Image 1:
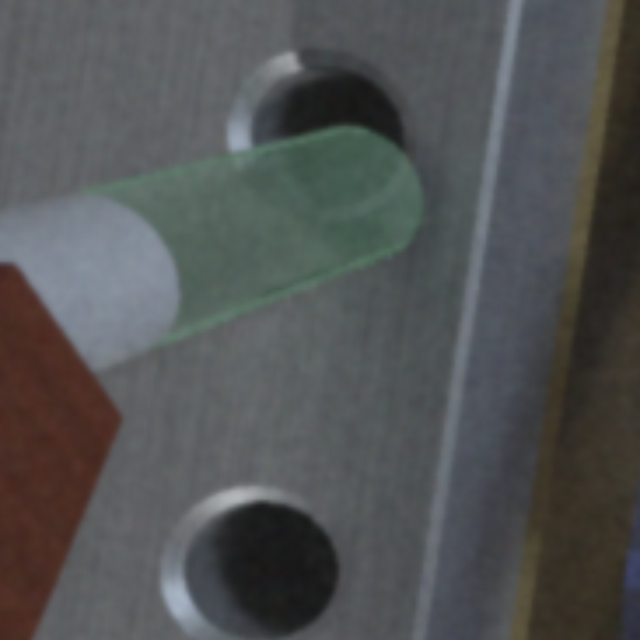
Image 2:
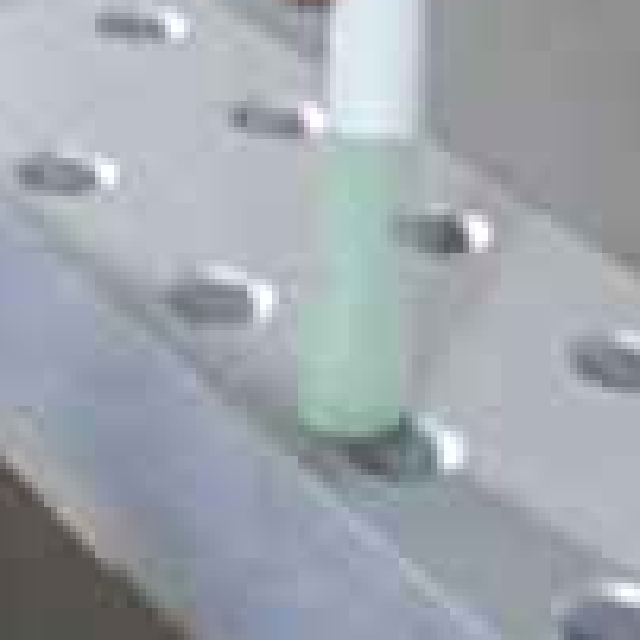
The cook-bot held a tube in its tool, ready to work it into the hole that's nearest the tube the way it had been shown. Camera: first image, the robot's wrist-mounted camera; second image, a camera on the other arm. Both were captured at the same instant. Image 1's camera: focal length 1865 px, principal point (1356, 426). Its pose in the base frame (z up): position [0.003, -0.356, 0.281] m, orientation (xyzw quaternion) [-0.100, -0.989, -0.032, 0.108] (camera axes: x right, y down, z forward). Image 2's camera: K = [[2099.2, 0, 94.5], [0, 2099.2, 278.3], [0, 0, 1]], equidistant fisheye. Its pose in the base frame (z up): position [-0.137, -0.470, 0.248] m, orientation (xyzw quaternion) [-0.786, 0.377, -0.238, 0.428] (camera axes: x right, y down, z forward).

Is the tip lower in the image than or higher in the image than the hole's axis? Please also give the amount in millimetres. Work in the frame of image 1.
lower, 3.7 mm

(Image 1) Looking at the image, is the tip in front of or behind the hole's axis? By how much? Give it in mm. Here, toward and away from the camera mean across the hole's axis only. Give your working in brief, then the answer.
Image 1: tip at (361, 192), hole at (323, 135)
Image 2: tip at (351, 423), hole at (398, 444)
Let g be the gap along the axis, d the offset away from image 1's camera, and s the offset downward in image 1
s ≈ 3.7 mm
In image 1 it looks -4.1 mm out along the axis: 0.29 g + 0.96 d - 0.03 s = -4.1
In image 2 it looks 1.6 mm out along the axis: 0.82 g + 0.34 d + 0.46 s = 1.6
Solving: g = 1.8 mm, d = -4.7 mm
=> in front, 4.7 mm

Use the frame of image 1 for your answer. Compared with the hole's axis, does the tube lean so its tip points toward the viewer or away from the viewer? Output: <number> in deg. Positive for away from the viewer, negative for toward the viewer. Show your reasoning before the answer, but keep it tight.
Tip at (361, 192)
30 mm back along its center line: (142, 262)
If it were straight, that would be at (231, 158)
The difference has a component of 62.3 px away from the viewer
At about 15.93 px/mm, that's 62.3 / 15.93 = 3.9 mm
Its tail end leans asin(3.9 / 30) = 7° that way, so its tip points toward the viewer
=> -7

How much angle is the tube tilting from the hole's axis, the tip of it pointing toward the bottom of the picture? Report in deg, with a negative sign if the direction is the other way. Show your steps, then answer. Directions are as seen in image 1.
Tip at (361, 192)
30 mm back along its center line: (142, 262)
If it were straight, that would be at (231, 158)
The difference has a component of 126.4 px toward the bottom of the picture
At about 14.3 px/mm, that's 126.4 / 14.3 = 8.8 mm
Its tail end leans asin(8.8 / 30) = 17° that way, so its tip points toward the top of the picture
=> -17

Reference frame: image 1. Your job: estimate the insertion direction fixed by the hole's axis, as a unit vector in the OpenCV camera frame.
[-0.22, -0.04, 0.97]

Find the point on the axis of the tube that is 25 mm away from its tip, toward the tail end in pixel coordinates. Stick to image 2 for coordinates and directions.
(367, 217)

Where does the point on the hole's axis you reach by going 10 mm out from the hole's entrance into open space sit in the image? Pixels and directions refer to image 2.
(409, 375)

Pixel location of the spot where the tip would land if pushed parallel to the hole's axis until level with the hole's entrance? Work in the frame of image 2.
(349, 436)

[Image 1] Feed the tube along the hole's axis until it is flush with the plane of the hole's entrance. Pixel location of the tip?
(367, 194)

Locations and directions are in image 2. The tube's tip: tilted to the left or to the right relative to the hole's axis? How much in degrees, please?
right, 4 degrees

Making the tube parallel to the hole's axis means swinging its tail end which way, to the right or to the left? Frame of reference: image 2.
right
